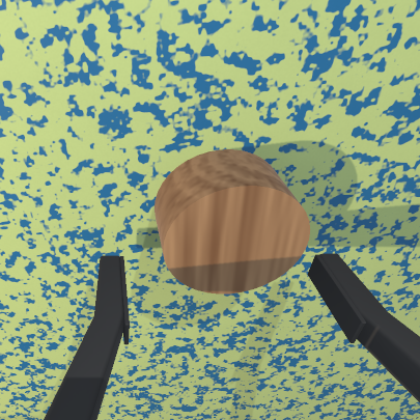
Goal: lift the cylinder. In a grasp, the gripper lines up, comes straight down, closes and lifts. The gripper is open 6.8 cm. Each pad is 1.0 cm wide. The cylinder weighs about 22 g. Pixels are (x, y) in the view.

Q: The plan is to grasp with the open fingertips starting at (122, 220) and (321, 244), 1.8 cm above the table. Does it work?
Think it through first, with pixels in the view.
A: Way in: clear.
The fingers overlap it by 0.4 cm from their tips.
Width at the pads: 4.5 cm
Once gripped, the pads press on it head-on.
Weight: about 22 g
Center of mass: (225, 223), 0.1 cm horizontally from the middle of where it's gripped
The pads can hold that.
Answer: Yes
